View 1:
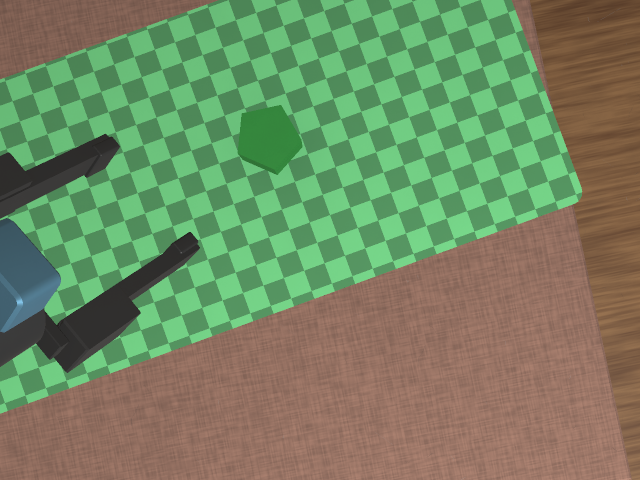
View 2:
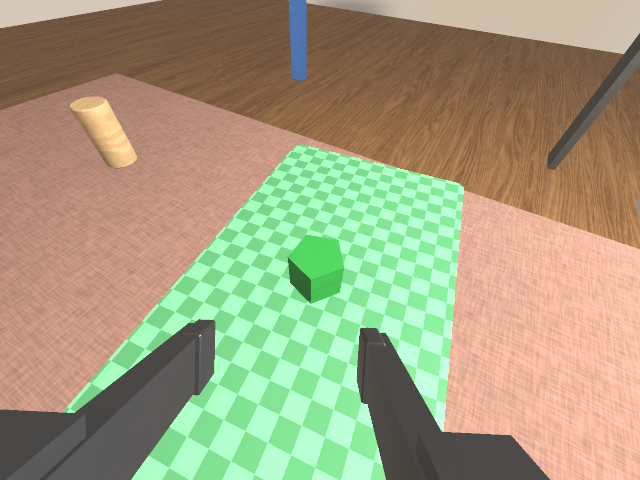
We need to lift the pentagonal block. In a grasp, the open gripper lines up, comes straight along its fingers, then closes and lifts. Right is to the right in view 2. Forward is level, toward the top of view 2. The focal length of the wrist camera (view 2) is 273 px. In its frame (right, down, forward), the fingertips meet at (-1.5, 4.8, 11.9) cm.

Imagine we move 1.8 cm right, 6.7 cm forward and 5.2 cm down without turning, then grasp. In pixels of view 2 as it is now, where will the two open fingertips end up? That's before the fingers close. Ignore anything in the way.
(281, 280) and (364, 284)

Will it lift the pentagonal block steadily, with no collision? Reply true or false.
true
